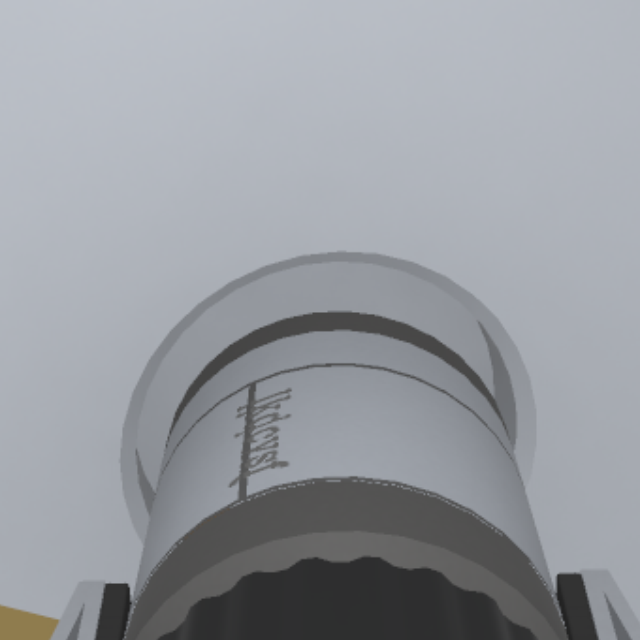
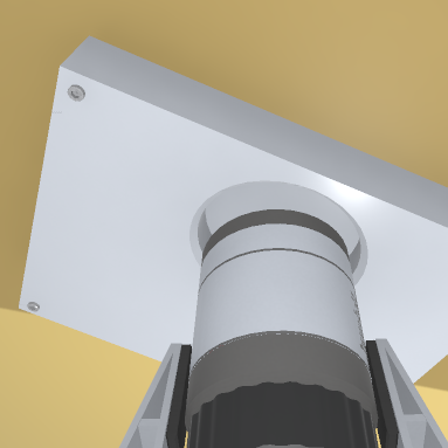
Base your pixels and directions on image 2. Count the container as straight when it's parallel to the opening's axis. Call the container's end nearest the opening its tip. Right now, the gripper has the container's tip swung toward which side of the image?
Left

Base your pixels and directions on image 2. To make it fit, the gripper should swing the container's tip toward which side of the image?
Right

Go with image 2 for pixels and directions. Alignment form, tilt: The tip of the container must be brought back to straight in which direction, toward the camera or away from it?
The tip must be brought back 2° toward the camera.
